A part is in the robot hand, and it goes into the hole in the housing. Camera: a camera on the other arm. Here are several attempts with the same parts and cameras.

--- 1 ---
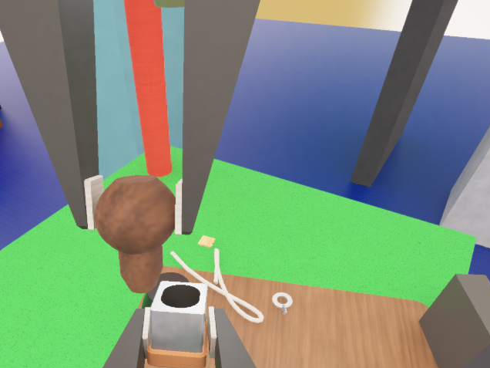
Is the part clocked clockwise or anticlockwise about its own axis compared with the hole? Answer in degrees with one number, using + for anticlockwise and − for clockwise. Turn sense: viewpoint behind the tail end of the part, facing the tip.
-12
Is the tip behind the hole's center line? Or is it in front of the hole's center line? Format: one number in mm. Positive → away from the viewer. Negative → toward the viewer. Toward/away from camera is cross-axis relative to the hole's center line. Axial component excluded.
2

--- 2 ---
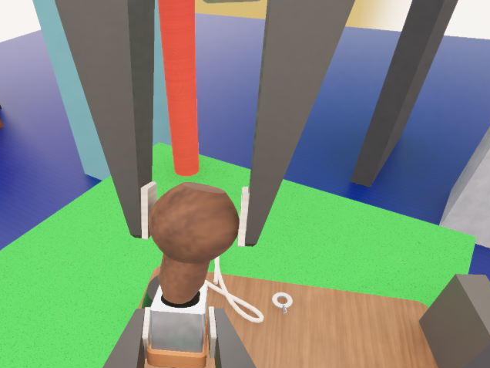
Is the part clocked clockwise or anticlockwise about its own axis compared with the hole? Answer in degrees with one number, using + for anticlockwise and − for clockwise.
-31
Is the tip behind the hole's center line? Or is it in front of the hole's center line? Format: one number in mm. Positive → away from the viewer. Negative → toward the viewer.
-6

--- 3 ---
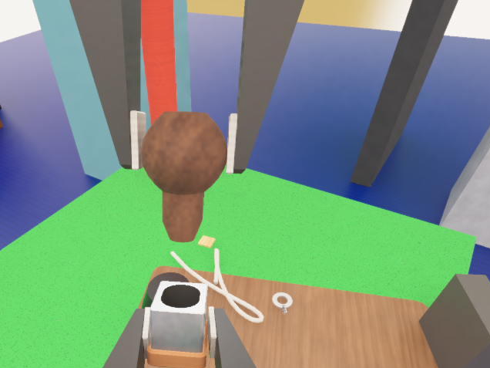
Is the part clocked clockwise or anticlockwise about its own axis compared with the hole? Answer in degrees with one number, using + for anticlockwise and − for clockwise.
0
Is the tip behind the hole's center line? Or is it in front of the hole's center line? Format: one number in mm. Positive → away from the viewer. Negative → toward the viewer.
0

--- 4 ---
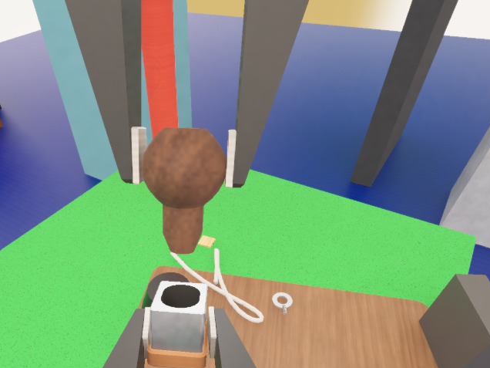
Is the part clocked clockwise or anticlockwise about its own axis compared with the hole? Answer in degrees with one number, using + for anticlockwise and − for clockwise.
0
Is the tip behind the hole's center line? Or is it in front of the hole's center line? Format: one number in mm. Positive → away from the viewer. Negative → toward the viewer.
0

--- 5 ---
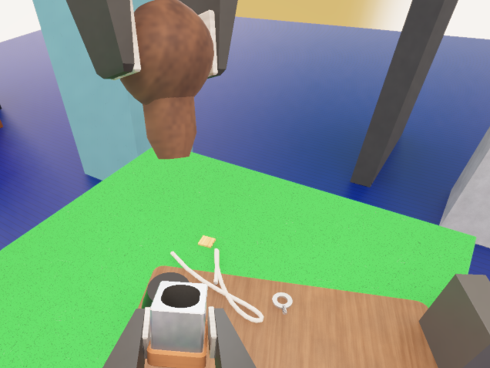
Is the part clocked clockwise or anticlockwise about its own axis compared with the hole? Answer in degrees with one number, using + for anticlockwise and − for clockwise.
34
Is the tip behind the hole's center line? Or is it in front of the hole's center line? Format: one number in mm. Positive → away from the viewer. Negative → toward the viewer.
2

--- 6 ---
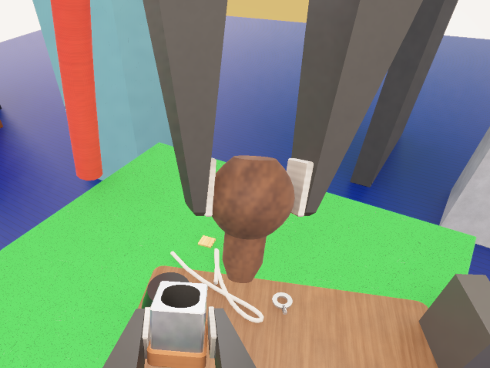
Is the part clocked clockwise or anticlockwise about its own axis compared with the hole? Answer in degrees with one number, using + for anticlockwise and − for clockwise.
-5
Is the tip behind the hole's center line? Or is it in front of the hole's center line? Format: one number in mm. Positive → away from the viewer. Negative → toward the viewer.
-4

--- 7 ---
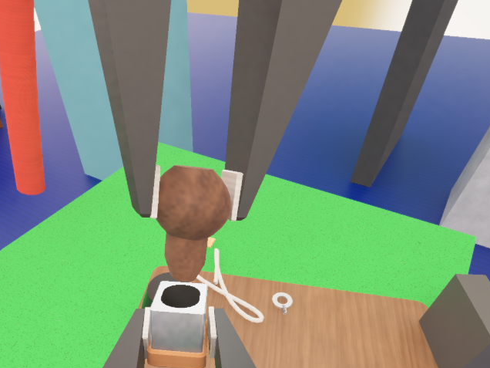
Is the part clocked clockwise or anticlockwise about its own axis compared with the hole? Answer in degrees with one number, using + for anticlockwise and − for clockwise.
25
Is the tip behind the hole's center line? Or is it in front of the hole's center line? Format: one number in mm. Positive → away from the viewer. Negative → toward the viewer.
4

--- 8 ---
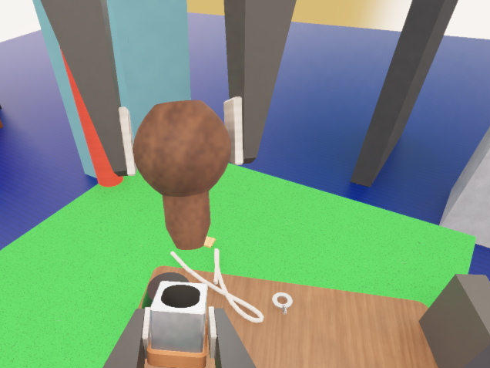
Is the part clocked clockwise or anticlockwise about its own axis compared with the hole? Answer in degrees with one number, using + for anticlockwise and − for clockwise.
4
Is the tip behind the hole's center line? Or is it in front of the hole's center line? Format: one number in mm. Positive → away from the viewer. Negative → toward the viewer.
-15
